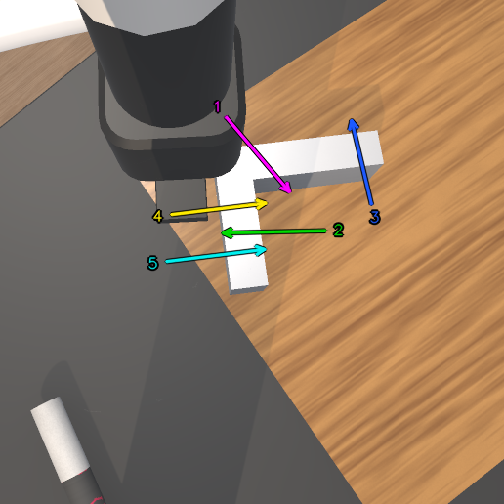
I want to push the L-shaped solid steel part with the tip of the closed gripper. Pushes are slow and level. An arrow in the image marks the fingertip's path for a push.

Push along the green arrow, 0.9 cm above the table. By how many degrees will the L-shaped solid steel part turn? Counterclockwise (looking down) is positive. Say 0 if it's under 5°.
-13
